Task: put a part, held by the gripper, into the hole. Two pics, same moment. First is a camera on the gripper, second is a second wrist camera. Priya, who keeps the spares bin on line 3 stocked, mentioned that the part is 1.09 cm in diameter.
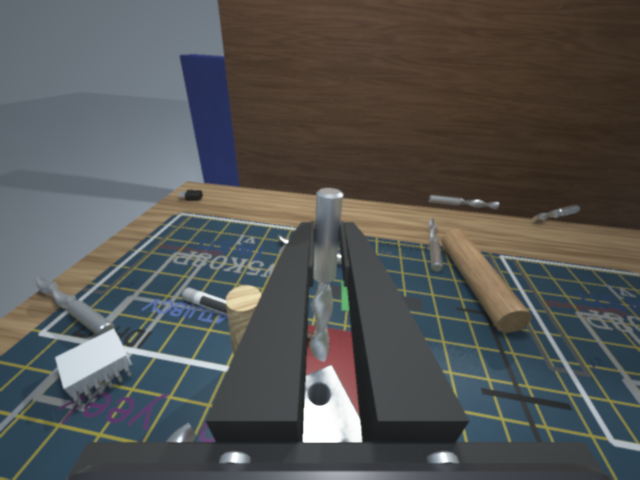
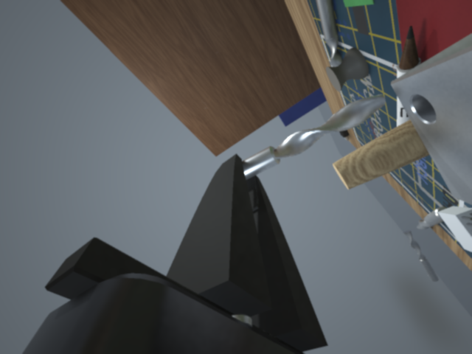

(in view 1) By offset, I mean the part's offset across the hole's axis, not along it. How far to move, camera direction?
20 mm toward the camera.
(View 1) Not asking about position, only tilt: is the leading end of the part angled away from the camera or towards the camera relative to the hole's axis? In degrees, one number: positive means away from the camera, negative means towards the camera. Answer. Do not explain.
-7
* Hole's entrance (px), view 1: [319, 393]
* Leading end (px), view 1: [318, 354]
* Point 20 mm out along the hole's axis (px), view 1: [321, 371]
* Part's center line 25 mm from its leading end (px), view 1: [320, 320]
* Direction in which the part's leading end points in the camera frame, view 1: [-0.05, 0.89, 0.46]
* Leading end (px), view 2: [381, 100]
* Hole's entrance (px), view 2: [422, 109]
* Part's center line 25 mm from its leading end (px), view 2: [324, 129]
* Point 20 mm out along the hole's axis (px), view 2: [363, 140]
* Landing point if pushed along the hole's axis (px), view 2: [387, 96]
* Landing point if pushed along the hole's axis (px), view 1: [318, 357]
